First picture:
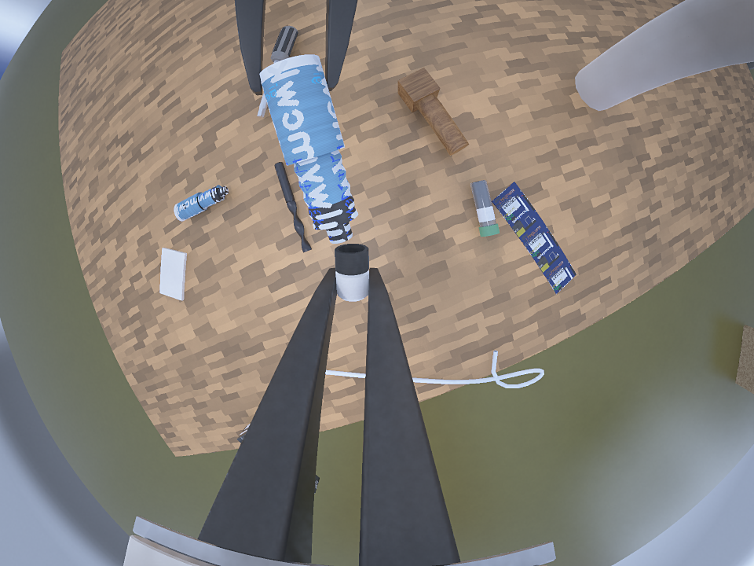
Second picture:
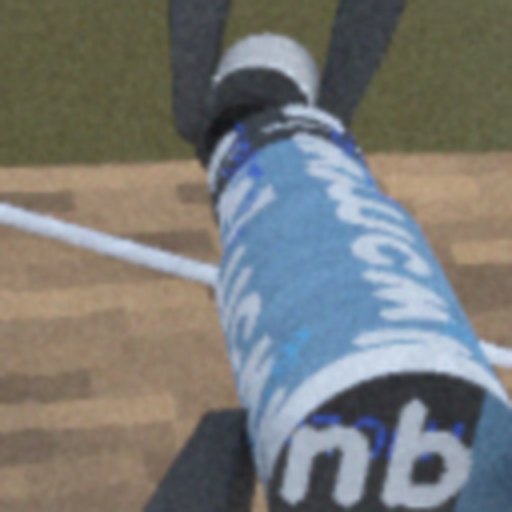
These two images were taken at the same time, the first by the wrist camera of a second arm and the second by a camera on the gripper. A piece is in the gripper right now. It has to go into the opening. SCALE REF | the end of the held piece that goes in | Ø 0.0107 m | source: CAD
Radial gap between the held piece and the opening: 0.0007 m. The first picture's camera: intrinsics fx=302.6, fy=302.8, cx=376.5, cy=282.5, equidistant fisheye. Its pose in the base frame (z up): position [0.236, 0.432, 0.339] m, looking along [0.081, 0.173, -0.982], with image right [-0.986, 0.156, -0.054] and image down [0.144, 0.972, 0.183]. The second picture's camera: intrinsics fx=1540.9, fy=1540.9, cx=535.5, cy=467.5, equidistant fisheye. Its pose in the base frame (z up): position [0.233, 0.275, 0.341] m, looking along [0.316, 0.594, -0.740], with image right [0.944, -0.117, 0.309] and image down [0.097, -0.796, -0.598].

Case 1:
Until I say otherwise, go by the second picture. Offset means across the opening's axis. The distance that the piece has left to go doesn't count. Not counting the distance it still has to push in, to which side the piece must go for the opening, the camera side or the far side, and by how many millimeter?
To the far side, 2.4 mm.
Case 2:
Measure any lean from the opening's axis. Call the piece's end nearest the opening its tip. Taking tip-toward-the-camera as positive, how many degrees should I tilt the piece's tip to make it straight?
5 degrees
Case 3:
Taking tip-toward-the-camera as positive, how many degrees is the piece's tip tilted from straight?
-5 degrees
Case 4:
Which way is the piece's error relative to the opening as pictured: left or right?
Right
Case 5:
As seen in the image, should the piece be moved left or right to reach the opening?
Left
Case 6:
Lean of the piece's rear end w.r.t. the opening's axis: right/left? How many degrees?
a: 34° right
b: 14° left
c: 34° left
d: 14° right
d
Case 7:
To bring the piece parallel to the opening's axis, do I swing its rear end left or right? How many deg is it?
Left, 14°
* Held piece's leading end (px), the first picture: (341, 238)
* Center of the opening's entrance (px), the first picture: (351, 248)
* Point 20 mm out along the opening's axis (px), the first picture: (350, 205)
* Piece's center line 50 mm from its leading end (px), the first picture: (307, 129)
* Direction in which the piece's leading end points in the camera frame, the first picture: [0.24, 0.85, 0.48]
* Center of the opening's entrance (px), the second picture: (248, 143)
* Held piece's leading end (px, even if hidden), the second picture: (276, 152)
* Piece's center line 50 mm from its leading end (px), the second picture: (343, 334)
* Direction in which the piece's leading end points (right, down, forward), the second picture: [-0.29, -0.56, 0.77]
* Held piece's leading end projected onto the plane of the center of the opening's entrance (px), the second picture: (280, 136)
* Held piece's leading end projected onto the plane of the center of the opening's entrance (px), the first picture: (342, 250)
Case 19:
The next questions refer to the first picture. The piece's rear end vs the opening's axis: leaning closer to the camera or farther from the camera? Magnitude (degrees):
Closer, 3°
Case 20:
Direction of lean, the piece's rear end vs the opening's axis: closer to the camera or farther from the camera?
Closer
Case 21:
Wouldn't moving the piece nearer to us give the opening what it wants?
No
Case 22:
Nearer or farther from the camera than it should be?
nearer
